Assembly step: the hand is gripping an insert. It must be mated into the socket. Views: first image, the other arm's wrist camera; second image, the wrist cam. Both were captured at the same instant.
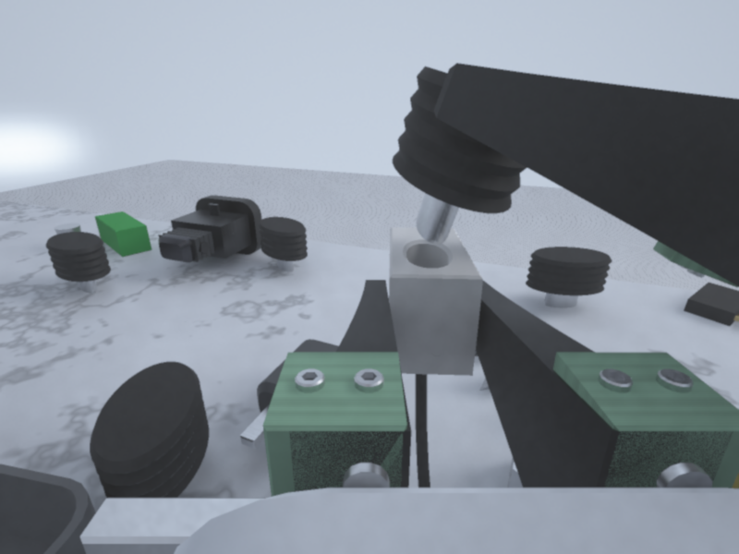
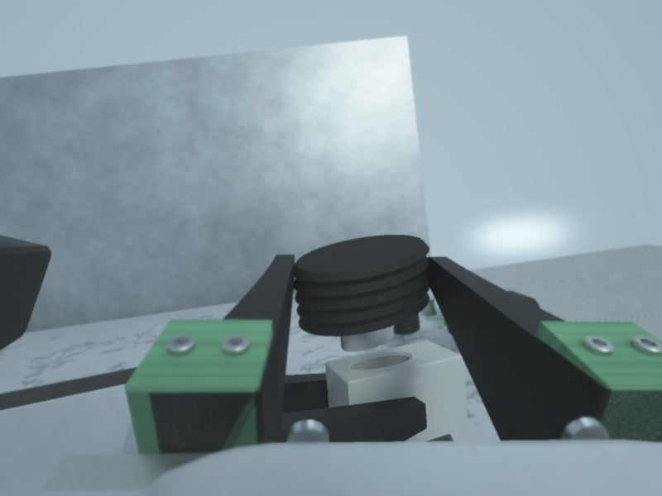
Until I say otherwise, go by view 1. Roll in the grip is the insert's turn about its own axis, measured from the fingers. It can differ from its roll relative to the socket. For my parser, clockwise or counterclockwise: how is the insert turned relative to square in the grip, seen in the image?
counterclockwise

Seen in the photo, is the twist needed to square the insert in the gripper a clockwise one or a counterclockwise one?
It's a clockwise twist.

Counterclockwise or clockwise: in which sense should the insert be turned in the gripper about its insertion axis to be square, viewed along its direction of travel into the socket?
Clockwise

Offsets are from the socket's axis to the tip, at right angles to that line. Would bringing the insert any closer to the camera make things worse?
Yes

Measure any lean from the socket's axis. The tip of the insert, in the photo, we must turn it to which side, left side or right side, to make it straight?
right

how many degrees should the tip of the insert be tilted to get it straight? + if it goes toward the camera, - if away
+6°

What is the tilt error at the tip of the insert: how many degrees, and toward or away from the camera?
6° away from the camera

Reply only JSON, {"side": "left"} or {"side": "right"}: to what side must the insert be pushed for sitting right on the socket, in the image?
{"side": "left"}

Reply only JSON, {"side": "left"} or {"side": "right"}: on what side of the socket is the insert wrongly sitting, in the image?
{"side": "right"}

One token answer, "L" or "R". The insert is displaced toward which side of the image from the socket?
R
